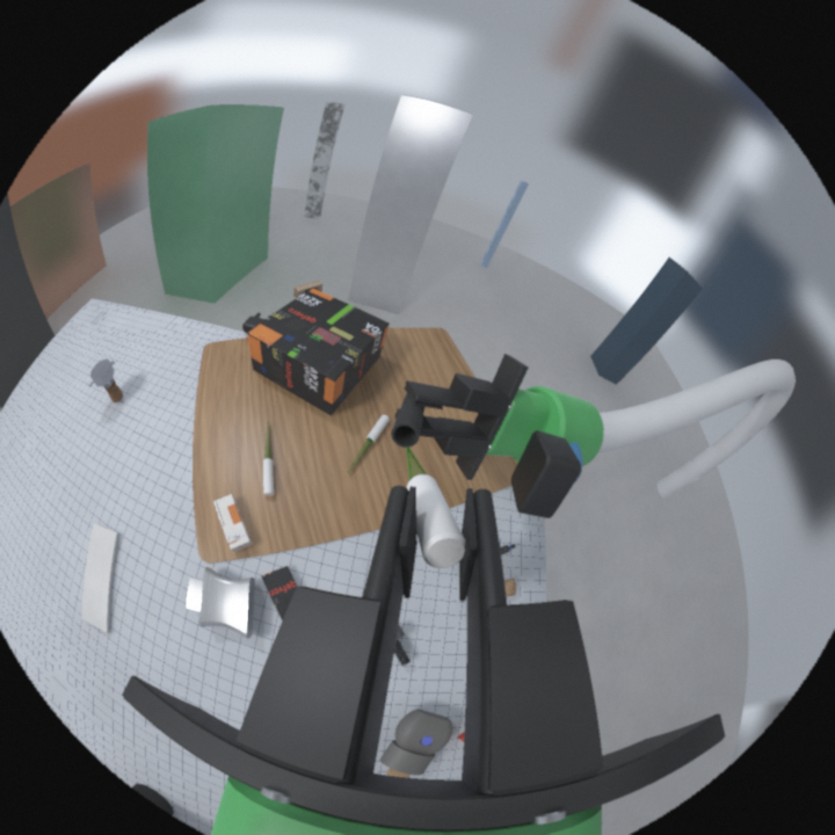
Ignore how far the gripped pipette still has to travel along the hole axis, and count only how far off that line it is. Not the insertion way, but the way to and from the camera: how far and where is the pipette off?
5 mm too far from the camera
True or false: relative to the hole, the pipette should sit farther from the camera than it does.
False
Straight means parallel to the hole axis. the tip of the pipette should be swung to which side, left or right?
right
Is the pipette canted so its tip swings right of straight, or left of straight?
Left
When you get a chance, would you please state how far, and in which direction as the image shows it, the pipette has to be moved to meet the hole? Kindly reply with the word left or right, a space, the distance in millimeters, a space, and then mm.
left 3 mm
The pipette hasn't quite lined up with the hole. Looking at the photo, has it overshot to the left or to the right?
It has overshot to the right.
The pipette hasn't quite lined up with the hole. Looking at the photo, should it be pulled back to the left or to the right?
It should be pulled back to the left.
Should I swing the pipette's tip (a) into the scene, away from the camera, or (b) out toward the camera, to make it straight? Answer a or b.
b
